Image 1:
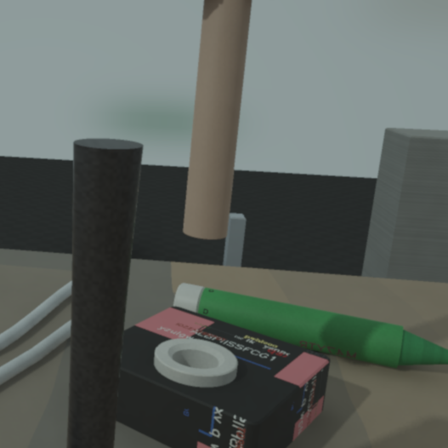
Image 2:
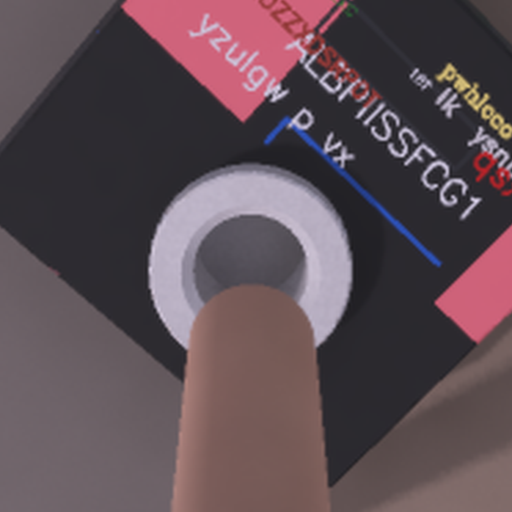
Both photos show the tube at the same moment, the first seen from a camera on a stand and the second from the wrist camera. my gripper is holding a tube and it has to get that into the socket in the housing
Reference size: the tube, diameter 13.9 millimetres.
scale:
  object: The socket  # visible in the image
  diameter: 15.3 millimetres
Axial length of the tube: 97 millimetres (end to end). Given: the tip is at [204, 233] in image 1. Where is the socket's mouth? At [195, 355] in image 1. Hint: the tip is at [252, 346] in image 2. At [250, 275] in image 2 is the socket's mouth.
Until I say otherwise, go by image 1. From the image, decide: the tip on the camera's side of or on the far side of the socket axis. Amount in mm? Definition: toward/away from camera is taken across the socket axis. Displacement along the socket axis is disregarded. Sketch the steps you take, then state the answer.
Image 1: tip at [204, 233], socket at [195, 355]
Image 2: tip at [252, 346], socket at [250, 275]
Let g be the gap along the axis, d the offset away from image 1's camera, and s the offset to the right in image 1
s ≈ -0.9 mm
In image 1 it looks 38.8 mm out along the axis: 0.9 g + 0.43 d = 38.8
In image 2 it looks 7.5 mm out along the axis: 0.29 g - 0.93 d + 0.24 s = 7.5
Solving: g = 41.0 mm, d = 4.5 mm
So: 4.5 mm to the far side
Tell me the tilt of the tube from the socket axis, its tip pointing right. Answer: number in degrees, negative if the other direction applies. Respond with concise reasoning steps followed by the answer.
Tip at [204, 233]
50 mm back along its center line: [220, 75]
If it were straight, that would be at [220, 75]
The difference has a component of 0.0 px left
At about 3.38 px/mm, that's 0.0 / 3.38 = 0.0 mm
Its back end leans asin(0.0 / 50) = 0° that way
So: 0
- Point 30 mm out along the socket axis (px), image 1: [204, 269]
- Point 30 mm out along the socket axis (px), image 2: [250, 352]
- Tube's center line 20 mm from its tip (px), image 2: [251, 413]
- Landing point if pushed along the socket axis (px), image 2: [252, 240]
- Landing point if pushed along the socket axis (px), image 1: [193, 349]
